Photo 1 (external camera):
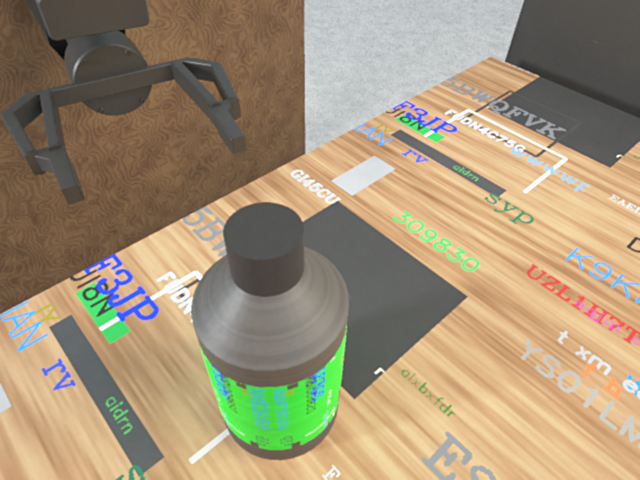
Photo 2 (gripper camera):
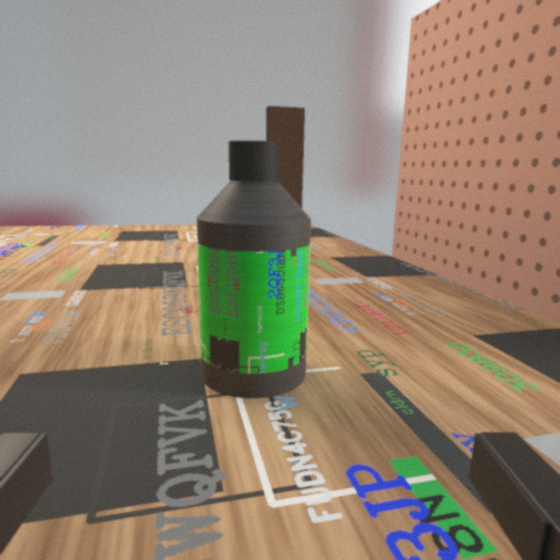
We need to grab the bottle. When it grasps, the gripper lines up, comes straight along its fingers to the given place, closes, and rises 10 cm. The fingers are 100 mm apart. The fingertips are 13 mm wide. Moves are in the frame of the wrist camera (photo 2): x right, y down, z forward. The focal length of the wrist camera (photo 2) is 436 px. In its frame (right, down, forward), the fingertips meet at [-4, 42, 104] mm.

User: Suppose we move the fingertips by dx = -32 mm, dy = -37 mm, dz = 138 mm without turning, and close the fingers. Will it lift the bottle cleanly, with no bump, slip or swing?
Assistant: No.

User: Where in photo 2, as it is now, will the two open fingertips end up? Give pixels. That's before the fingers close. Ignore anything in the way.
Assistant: [123, 288] and [305, 290]

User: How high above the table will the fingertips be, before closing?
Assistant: 57 mm
